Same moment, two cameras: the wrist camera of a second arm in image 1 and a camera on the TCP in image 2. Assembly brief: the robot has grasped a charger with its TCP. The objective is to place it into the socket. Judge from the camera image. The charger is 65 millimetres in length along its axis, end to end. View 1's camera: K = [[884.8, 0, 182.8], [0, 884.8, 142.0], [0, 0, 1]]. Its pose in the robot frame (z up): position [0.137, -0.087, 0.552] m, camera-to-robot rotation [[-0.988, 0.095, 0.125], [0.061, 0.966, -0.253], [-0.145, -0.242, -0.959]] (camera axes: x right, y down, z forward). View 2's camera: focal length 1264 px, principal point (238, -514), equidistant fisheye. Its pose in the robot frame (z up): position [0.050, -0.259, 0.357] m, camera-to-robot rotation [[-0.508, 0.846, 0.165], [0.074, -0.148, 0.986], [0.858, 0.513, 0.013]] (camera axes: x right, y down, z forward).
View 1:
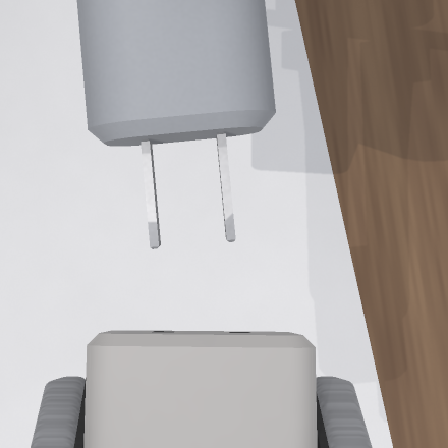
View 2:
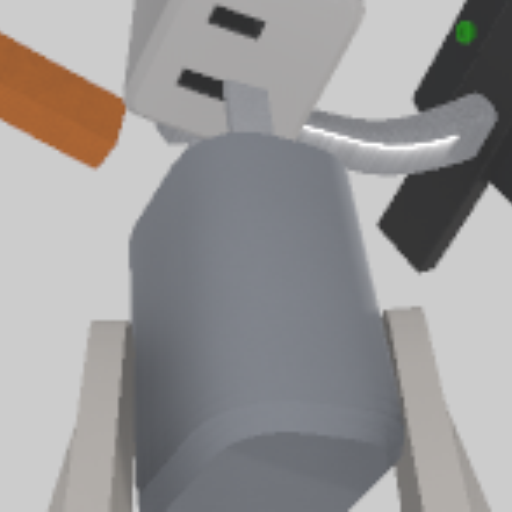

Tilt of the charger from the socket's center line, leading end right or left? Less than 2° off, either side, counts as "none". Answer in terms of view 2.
left

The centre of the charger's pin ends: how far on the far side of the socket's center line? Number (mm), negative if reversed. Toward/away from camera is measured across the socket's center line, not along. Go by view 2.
2.0

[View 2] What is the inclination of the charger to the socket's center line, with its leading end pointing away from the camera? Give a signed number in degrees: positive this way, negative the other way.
-8

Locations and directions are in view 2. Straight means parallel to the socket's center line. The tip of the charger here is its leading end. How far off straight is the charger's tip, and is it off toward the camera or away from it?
8°, toward the camera

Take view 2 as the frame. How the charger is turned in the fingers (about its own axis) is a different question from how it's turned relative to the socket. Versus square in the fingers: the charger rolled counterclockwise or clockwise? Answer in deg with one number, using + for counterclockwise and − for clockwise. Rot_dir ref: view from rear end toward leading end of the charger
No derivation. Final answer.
-27

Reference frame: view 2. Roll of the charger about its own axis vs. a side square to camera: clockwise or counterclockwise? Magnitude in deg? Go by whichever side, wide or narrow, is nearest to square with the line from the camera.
clockwise, 29°

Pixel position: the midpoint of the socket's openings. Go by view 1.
(201, 332)

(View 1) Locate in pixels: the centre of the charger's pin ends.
(193, 244)

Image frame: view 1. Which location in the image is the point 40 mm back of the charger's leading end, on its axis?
(171, 11)

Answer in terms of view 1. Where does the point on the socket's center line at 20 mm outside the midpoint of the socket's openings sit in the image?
(202, 212)

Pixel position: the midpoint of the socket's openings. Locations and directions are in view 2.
(220, 54)

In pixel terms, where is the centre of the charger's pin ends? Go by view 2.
(226, 116)

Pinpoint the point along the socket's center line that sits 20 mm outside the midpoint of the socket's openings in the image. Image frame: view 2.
(220, 127)

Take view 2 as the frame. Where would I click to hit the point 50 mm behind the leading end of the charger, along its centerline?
(259, 391)

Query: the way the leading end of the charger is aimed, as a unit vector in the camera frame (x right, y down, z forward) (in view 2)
[-0.08, -0.24, 0.97]

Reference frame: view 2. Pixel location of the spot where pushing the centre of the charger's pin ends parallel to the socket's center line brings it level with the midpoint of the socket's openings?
(225, 64)

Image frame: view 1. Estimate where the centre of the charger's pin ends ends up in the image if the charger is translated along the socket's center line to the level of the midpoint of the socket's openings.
(192, 332)

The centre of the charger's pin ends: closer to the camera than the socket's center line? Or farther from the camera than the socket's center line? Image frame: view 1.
closer

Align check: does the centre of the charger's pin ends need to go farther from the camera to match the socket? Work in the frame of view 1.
yes

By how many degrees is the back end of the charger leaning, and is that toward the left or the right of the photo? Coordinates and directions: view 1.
6°, toward the left.
